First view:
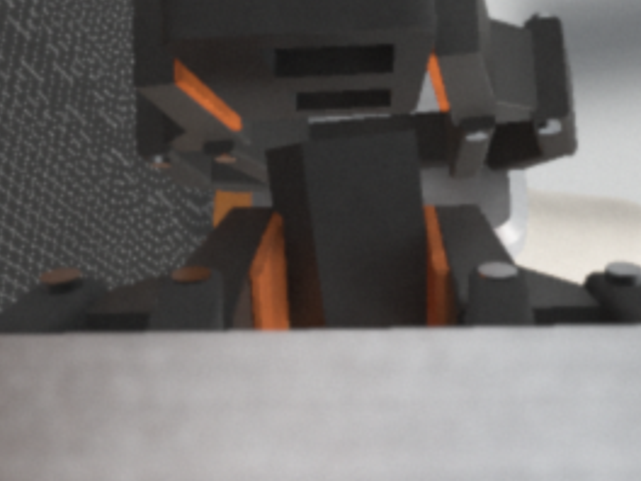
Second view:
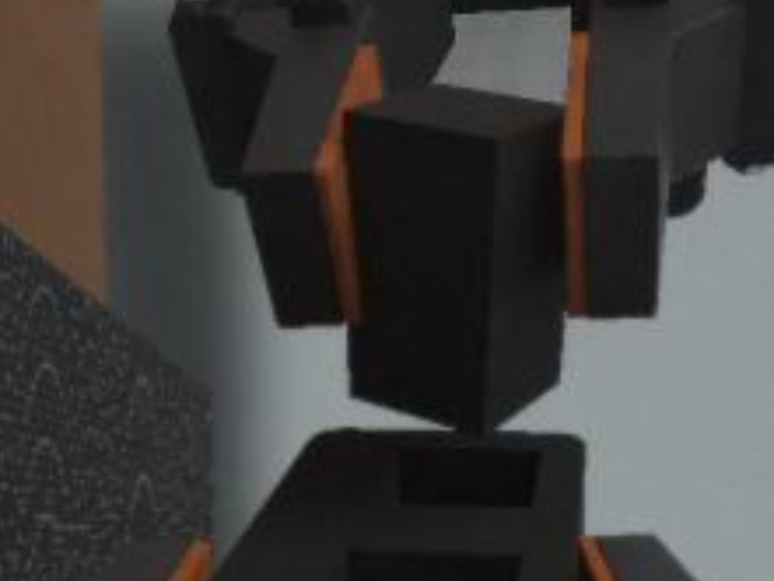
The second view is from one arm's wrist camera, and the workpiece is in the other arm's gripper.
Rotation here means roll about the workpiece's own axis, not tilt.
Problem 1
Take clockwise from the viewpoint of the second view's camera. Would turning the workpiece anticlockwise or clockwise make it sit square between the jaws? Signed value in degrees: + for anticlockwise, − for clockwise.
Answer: 25
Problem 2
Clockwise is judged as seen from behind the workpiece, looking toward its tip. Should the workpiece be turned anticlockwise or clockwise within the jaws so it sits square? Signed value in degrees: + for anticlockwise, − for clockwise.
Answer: 25
